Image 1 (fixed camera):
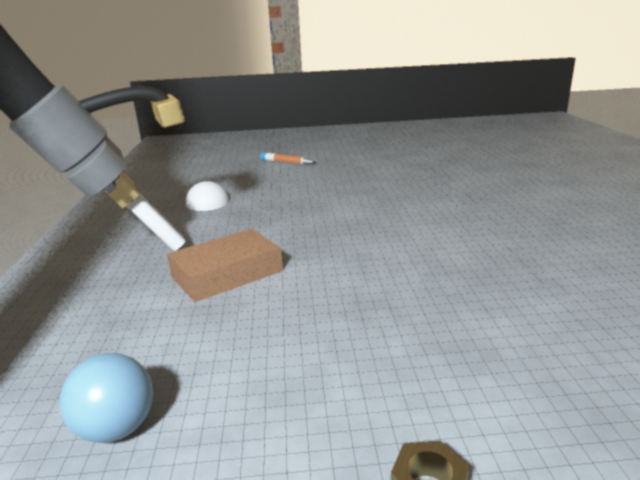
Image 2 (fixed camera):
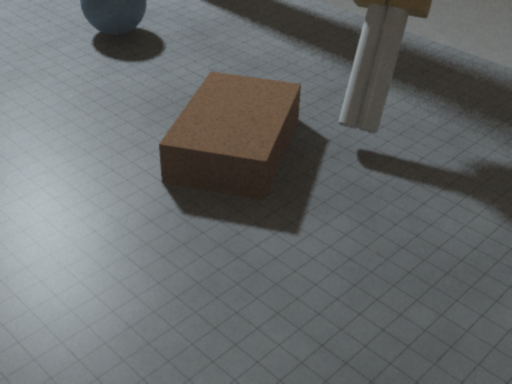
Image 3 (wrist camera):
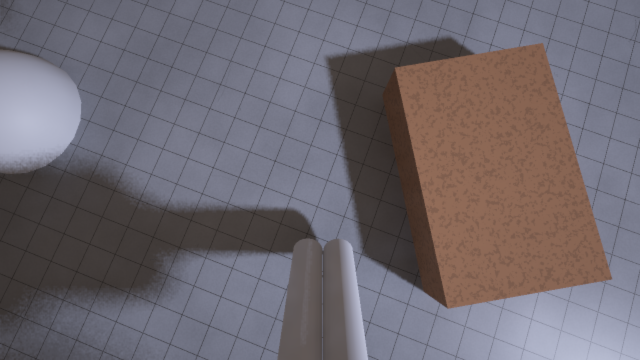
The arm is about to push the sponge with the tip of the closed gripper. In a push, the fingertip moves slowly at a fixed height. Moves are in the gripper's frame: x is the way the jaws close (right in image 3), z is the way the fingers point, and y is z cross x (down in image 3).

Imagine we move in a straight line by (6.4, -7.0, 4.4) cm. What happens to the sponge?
It slides, and turns clockwise by about 35° (seen from above).

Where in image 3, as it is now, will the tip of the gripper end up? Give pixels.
(457, 76)

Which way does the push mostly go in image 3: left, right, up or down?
up

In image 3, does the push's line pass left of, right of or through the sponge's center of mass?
Left of it

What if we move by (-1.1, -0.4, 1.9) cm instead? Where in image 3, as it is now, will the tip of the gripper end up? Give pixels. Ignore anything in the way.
(300, 222)
